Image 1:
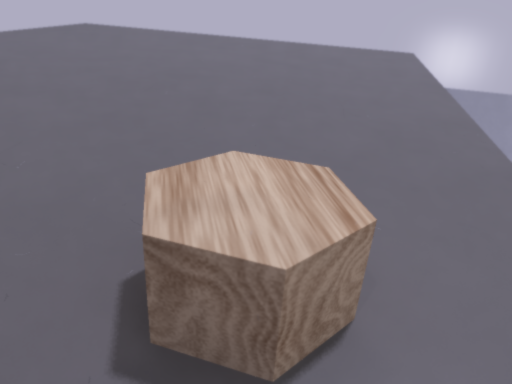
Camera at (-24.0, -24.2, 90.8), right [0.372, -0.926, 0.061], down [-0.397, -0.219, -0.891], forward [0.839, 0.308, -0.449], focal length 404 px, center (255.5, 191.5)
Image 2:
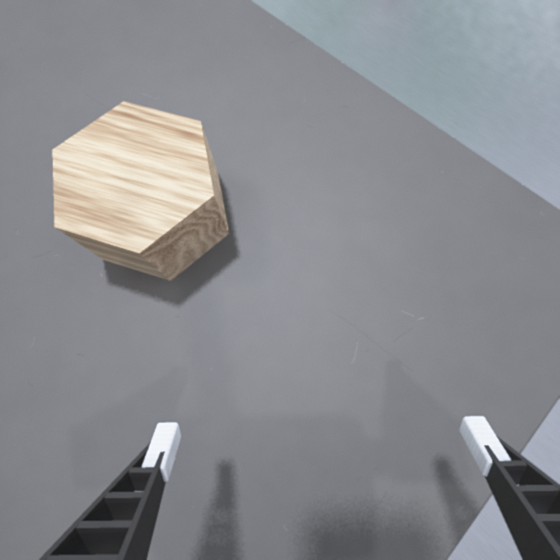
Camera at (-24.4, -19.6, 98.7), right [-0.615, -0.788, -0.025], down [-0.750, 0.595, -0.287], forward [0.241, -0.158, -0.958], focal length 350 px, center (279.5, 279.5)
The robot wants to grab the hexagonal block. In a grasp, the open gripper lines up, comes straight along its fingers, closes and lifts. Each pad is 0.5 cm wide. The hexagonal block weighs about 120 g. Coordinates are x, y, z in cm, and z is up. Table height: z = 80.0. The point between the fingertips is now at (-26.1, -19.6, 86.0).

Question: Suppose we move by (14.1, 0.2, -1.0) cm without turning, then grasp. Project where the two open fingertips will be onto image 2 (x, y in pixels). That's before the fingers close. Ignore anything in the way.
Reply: (16, 169) and (219, 162)

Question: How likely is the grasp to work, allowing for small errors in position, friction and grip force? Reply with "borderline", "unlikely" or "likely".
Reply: unlikely

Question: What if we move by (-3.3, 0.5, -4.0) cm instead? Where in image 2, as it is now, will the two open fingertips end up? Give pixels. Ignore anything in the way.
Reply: (240, 491) and (465, 488)

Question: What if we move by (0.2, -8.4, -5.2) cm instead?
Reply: (342, 306) and (525, 301)
